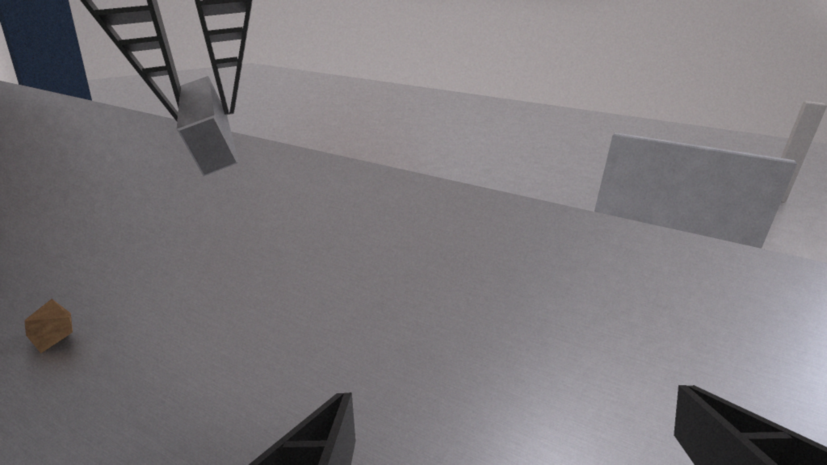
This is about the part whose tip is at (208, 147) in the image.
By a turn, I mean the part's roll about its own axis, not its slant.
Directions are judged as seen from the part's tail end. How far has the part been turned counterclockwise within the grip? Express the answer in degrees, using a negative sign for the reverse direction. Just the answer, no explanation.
-11
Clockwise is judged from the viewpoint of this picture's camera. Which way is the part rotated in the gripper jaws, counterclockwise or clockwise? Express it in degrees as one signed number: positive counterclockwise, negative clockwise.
11
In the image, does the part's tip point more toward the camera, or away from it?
toward
